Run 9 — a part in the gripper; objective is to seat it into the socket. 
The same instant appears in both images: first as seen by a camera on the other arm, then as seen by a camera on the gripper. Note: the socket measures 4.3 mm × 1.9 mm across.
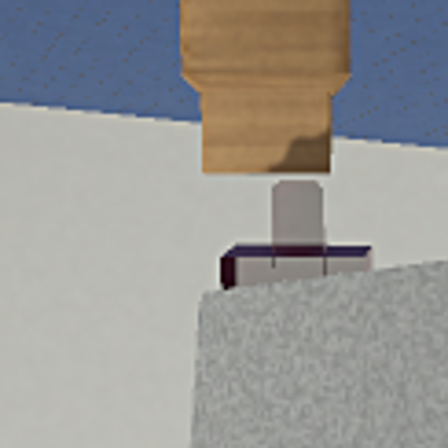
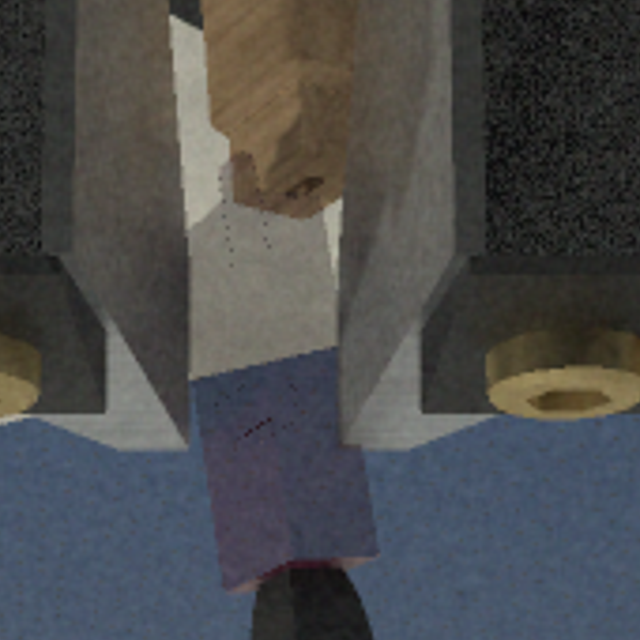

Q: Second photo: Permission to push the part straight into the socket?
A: No. Tilt the part's back end 4 degrees to the left and 3 degrees nearer to the camera, pivoting on its leading end. Turn it 7 degrees clockwise, as seen from its back end. Shift the part 5.5 mm to the right and 7.4 mm further from the camera. Then push it straight in.
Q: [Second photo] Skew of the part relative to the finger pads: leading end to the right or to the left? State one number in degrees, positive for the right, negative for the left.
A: -9
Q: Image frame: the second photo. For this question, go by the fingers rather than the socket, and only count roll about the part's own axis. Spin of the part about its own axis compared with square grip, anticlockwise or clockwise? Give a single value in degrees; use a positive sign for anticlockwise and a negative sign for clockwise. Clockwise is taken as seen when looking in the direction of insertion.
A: -29
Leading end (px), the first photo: x=297, y=183
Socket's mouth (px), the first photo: x=267, y=173
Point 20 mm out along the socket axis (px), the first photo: x=268, y=419
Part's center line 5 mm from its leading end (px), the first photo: x=298, y=250
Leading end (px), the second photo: x=235, y=161
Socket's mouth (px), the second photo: x=304, y=187
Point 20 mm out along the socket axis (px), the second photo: x=322, y=414
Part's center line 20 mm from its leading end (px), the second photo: x=272, y=401
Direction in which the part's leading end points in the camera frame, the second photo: [-0.15, -0.98, 0.14]
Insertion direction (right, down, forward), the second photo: [-0.07, -0.98, 0.19]
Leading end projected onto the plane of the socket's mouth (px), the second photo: x=234, y=151
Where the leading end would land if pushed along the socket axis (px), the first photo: x=297, y=172
